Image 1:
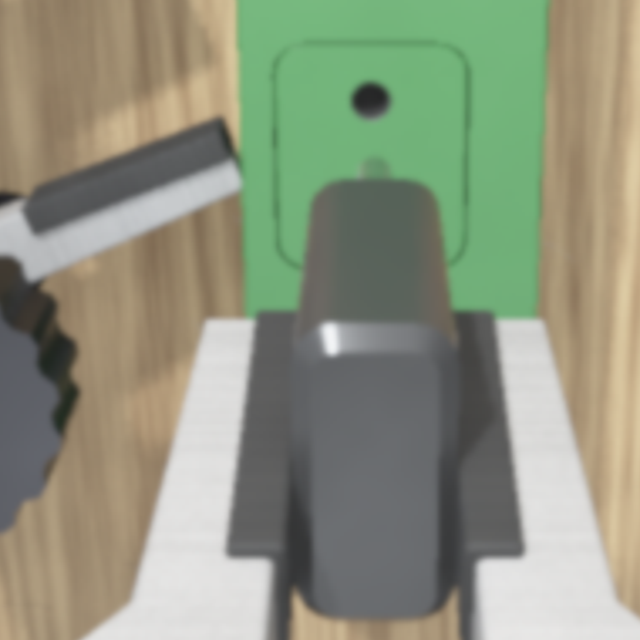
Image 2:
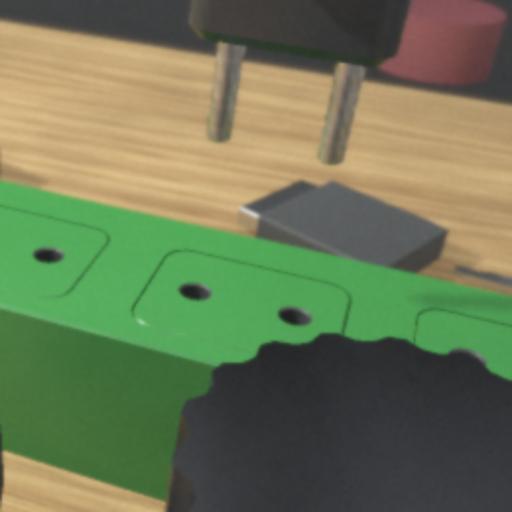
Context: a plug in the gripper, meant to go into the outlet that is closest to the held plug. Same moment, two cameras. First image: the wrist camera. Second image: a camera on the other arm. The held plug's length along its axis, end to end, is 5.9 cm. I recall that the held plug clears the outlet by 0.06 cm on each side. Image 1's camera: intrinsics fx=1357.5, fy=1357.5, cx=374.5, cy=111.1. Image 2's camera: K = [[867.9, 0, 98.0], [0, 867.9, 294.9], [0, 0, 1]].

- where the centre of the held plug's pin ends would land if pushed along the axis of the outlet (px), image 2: [245, 302]
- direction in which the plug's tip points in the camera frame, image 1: [0.00, -0.31, 0.95]
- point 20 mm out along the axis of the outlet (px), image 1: [370, 208]
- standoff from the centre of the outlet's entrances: 30.7 mm
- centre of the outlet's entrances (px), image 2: [244, 303]
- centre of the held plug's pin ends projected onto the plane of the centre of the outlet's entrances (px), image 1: [374, 160]
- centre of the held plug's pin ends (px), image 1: [374, 238]
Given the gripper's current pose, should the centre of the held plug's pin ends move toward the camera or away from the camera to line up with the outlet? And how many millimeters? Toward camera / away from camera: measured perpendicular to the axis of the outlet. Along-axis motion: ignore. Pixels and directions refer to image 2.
0.6 mm toward
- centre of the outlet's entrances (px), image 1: [371, 159]
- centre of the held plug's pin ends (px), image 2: [272, 150]
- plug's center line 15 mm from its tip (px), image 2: [289, 62]
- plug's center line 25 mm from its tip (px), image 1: [374, 323]
